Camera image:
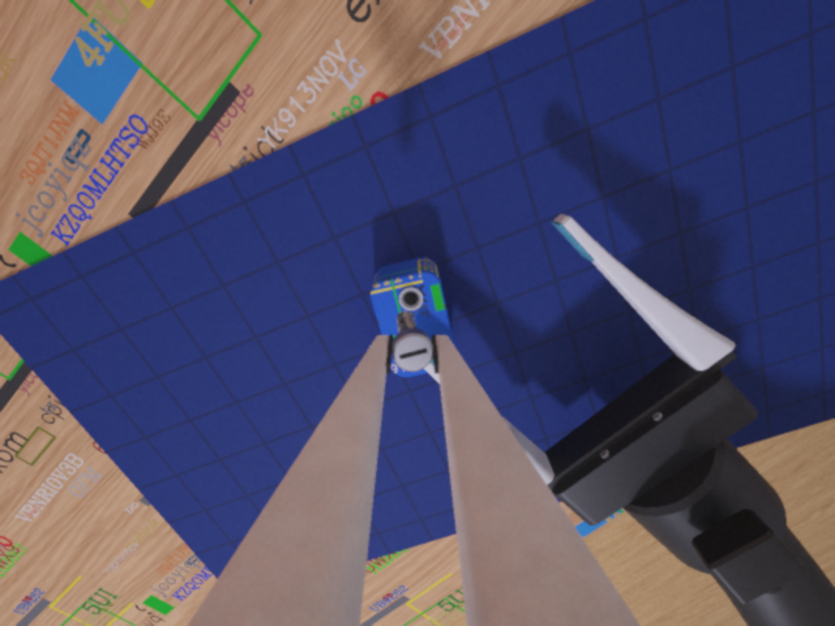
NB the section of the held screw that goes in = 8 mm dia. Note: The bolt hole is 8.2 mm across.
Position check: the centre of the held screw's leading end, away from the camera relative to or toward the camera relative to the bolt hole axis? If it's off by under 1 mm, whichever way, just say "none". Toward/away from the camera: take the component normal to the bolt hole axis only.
toward
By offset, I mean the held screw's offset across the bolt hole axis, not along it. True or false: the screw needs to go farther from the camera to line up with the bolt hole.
True
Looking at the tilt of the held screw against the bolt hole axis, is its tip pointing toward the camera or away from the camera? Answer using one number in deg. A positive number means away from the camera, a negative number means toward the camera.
4
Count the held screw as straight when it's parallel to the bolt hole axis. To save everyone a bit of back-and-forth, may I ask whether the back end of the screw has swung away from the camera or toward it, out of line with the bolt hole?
Toward
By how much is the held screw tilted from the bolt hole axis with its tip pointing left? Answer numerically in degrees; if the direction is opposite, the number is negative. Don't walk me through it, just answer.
5
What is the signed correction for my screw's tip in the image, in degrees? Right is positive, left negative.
5°
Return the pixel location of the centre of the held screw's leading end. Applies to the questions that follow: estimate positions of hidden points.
(404, 318)
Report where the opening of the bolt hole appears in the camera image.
(410, 299)
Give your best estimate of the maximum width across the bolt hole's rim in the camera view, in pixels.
15 px
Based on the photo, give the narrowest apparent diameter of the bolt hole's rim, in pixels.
14 px
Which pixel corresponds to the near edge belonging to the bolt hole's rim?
(411, 292)
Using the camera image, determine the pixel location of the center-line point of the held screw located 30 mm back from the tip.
(410, 343)
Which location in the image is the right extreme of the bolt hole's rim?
(418, 299)
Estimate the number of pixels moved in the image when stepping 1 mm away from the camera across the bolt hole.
1.7
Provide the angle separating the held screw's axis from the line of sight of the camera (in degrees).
19°
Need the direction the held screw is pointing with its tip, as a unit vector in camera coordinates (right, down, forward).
[-0.10, -0.32, 0.94]
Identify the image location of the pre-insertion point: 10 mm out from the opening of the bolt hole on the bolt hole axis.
(410, 305)
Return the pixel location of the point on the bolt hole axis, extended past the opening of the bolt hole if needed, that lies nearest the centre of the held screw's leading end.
(410, 325)
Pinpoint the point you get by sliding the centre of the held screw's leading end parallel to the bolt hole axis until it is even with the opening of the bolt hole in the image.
(405, 293)
